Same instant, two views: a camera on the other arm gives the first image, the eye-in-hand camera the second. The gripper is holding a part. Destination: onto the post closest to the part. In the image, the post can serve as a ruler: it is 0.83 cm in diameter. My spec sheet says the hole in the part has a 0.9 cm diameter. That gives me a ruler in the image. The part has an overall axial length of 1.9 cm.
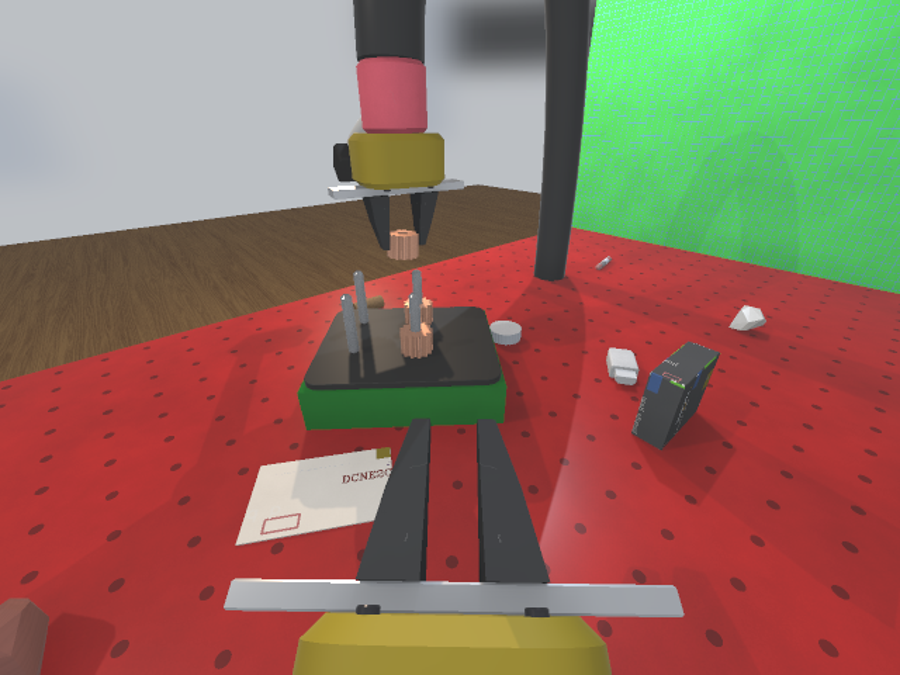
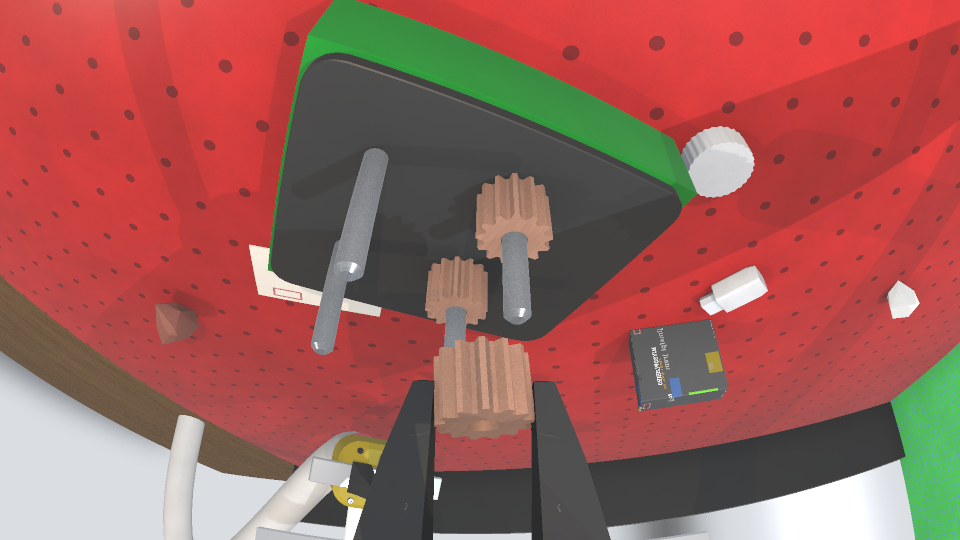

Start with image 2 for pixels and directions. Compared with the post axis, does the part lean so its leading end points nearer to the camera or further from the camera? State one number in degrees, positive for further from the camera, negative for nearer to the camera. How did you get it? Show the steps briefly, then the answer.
Leading end at (480, 358)
10 mm back along its center line: (483, 392)
If it were straight, that would be at (480, 392)
The difference has a component of 0.0 px further from the camera
At about 1.39 px/mm, that's 0.0 / 1.39 = 0.0 mm
Its rear end leans asin(0.0 / 10) = 0° that way
So: 0
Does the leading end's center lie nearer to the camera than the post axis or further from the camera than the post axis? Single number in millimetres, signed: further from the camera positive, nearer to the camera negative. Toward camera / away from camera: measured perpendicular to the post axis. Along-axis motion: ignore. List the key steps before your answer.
Image 2: leading end at (480, 358), post at (517, 320)
Image 1: leading end at (402, 255), post at (416, 270)
Let g be the gap along the axis, d the offset away from image 2's camera, and s the offset to the right in image 2
s ≈ -10.5 mm
In image 2 it looks 10.0 mm out along the axis: 0.86 g + 0.51 d + 0.02 s = 10.0
In image 1 it looks 12.5 mm out along the axis: 0.94 g - 0.31 d + 0.14 s = 12.5
Solving: g = 13.8 mm, d = -3.2 mm
So: -3.2
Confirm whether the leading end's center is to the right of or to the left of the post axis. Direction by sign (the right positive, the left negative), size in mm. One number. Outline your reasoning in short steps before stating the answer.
Leading end at (480, 358), post at (517, 320)
Gap along the axis ≈ 13.8 mm
Pushed straight on, it lands at (481, 315)
Its miss has a component of 36.0 px to the left
Scale that way ≈ 3.45 px/mm
Offset = 36.0 / 3.45 = 10.4 mm
So: -10.4
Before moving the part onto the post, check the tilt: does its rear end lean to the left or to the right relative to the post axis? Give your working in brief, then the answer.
Leading end at (480, 358)
10 mm back along its center line: (483, 392)
If it were straight, that would be at (480, 392)
The difference has a component of 2.5 px to the right
At about 3.81 px/mm, that's 2.5 / 3.81 = 0.7 mm
Its rear end leans asin(0.7 / 10) = 4° that way, so its leading end points to the left
So: Right
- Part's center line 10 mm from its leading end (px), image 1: (402, 244)
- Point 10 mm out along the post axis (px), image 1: (415, 259)
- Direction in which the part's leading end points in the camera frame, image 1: [-0.05, 0.89, 0.45]
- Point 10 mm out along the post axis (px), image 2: (518, 351)
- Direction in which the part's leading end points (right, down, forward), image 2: [-0.05, -0.80, 0.60]
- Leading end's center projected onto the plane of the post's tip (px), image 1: (403, 271)
